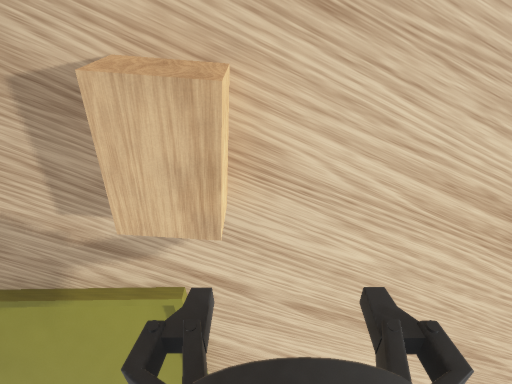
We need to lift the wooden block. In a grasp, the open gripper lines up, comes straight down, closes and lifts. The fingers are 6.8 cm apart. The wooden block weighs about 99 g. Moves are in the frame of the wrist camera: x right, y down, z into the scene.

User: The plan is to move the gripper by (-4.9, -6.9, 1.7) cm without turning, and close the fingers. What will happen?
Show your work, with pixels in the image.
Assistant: Open fingertips: (123, 151) and (253, 149)
Their height above the table: 1.6 cm
Way in: a finger hits the wooden block at (97, 157).
Answer: A finger hits the wooden block on the way in.
